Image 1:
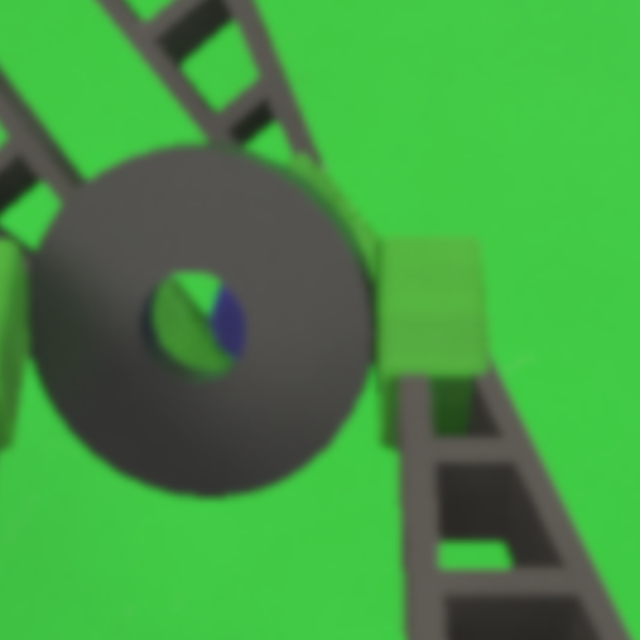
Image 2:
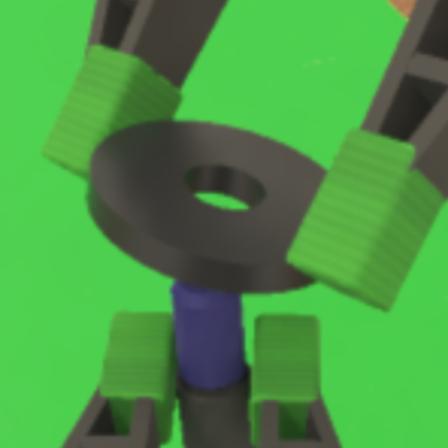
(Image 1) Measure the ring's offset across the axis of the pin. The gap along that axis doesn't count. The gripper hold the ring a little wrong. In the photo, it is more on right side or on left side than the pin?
Left side
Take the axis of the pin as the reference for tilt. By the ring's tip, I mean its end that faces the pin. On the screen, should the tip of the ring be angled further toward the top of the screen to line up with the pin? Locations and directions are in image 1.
No
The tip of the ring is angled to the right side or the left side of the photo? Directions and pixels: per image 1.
It is angled to the right side.
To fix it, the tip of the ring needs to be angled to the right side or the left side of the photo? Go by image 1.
It needs to be angled to the left side.
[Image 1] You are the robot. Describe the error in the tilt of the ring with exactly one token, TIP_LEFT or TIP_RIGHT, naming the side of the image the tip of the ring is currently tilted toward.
TIP_RIGHT
